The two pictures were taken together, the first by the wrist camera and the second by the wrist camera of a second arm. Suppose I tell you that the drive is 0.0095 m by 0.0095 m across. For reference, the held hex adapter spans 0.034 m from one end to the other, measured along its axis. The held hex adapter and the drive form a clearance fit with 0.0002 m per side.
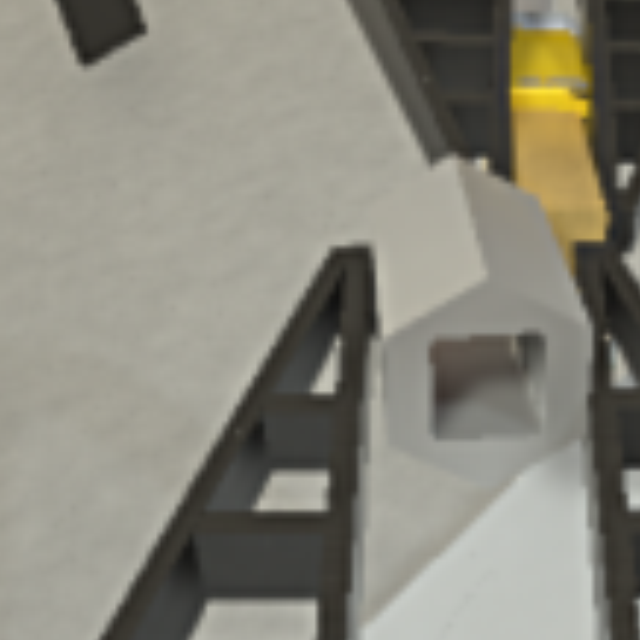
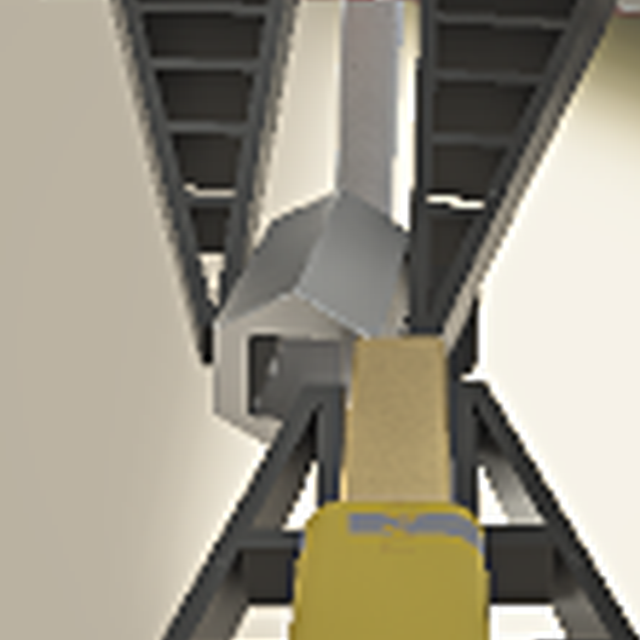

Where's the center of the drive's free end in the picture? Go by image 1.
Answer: (560, 249)
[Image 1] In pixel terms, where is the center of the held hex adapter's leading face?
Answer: (454, 245)
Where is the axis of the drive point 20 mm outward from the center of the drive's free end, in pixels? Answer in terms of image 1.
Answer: (572, 328)
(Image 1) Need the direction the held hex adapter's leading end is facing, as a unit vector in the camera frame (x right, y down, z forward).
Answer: [-0.11, -0.32, 0.94]
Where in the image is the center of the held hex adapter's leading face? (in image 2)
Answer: (293, 379)
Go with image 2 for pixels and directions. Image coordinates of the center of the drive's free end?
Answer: (400, 379)
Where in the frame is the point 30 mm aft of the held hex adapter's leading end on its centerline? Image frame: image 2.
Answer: (335, 274)
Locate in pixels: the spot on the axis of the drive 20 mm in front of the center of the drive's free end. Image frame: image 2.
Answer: (403, 303)
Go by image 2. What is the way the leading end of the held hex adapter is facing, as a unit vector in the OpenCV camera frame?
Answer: [-0.07, 0.42, -0.91]
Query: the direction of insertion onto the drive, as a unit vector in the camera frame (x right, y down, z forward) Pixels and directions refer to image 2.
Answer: [0.02, 0.42, -0.91]
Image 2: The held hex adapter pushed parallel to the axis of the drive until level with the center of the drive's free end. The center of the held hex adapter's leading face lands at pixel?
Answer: (292, 383)
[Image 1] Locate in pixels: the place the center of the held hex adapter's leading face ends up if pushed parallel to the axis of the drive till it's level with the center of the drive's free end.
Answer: (454, 241)
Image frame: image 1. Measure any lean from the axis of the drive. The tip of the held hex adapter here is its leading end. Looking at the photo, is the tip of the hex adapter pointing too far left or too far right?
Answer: It's pointing too far left.
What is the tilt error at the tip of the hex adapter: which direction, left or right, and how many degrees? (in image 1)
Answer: Left, 5°
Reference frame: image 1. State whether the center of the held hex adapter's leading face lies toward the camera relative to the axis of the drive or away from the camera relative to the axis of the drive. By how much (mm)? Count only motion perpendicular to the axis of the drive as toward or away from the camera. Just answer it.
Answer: Toward, 1.8 mm
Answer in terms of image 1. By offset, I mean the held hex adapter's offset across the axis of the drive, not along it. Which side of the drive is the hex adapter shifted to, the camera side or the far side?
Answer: The camera side, 1.8 mm.
